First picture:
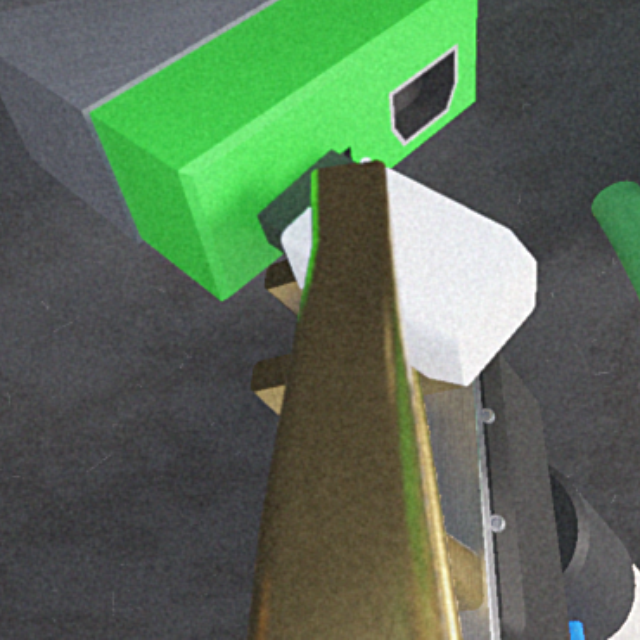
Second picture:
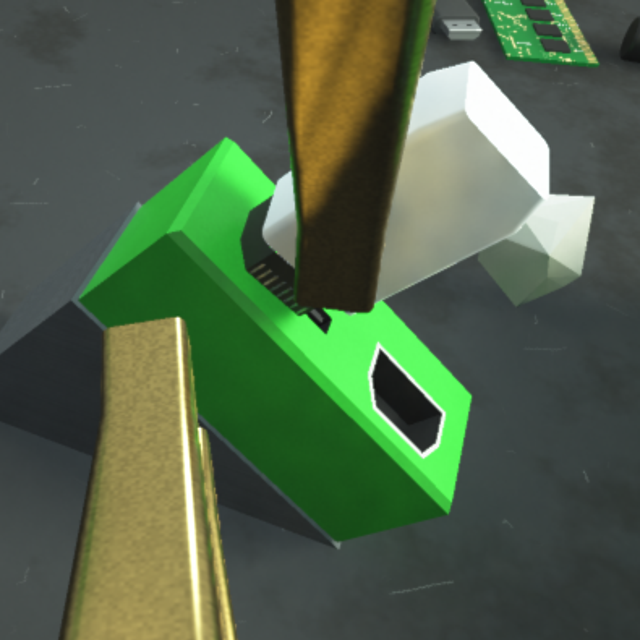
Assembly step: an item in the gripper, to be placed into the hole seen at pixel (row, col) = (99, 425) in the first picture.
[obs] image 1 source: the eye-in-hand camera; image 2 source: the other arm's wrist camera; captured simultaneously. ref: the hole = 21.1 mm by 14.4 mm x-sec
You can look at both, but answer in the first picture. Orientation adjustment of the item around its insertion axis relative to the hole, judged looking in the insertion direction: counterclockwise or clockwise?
clockwise
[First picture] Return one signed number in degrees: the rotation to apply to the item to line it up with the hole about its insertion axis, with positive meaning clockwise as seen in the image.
7
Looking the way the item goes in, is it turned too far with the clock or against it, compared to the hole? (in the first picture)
Against it
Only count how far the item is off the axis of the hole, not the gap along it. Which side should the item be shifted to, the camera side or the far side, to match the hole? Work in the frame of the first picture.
The far side, 25.6 mm.
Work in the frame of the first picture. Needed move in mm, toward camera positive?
-25.6 mm
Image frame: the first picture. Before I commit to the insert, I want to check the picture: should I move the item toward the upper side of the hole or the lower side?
Move it toward the upper side in the picture.
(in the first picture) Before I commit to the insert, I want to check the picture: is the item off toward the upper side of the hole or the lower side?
It's off toward the lower side in the picture.
